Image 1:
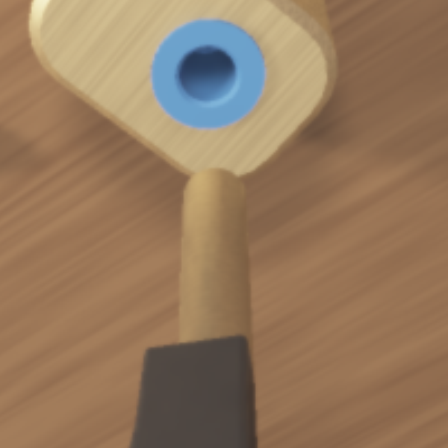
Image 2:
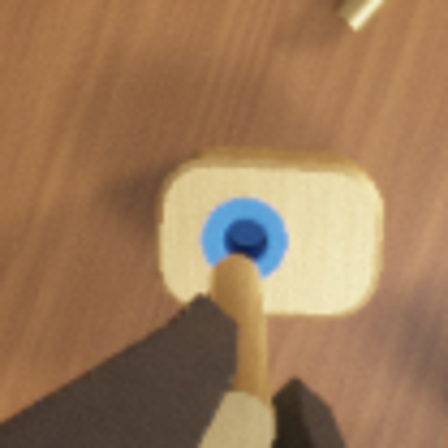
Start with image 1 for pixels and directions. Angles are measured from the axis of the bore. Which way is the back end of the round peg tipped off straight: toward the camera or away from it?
The back end is tipped toward the camera.
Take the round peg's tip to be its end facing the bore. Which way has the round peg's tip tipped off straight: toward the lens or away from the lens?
Away from the lens, by 2.9°.
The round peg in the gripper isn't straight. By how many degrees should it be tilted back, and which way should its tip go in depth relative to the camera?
2.9°, tip toward the camera
